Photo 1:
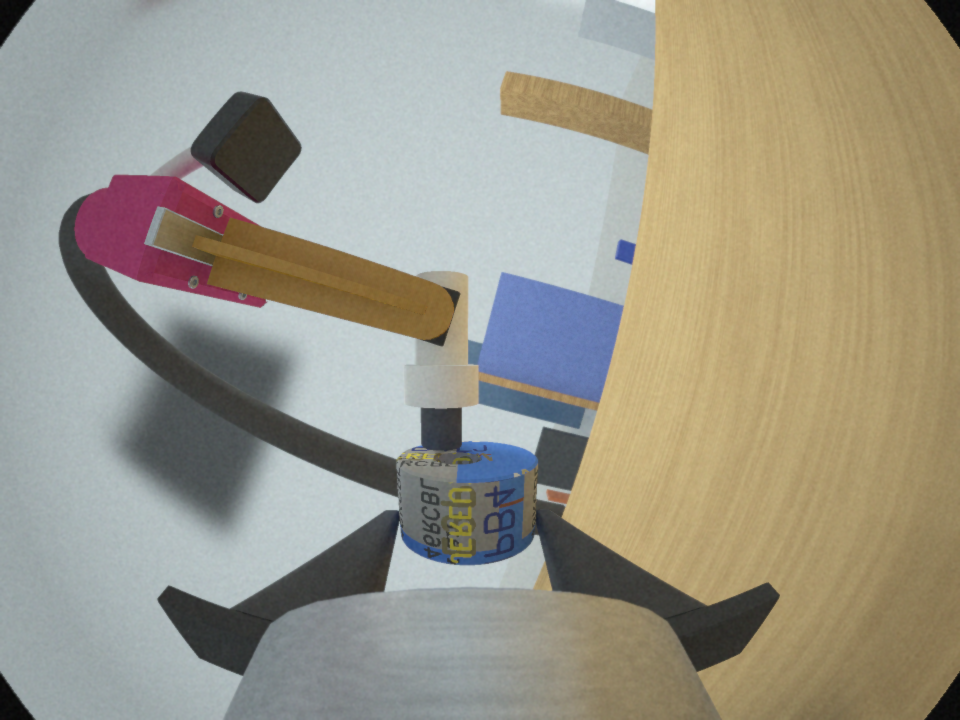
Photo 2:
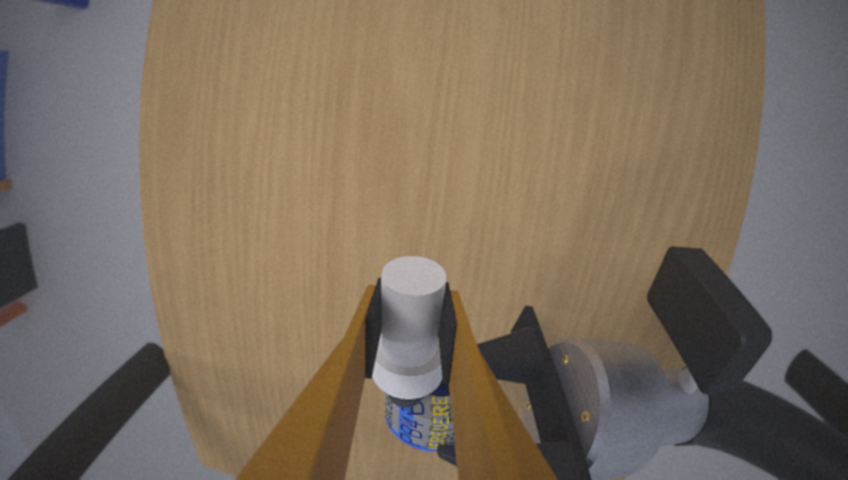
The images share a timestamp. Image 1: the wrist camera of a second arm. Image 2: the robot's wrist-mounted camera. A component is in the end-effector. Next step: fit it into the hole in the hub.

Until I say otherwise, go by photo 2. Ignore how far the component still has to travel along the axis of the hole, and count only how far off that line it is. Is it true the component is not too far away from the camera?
Yes
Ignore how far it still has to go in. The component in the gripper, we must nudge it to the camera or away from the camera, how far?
Away from the camera, 7.8 mm.
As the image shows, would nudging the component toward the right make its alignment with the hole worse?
No
